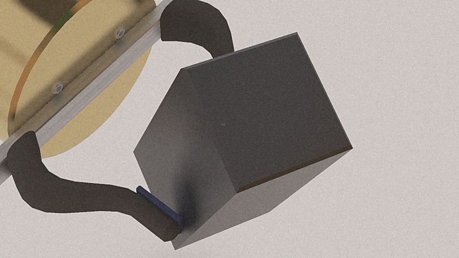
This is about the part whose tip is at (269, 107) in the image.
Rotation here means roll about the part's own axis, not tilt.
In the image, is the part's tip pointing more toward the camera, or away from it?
Toward
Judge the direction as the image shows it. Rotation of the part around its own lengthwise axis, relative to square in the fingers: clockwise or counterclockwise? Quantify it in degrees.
25° clockwise
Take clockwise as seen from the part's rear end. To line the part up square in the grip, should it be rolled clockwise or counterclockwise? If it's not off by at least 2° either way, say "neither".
Clockwise
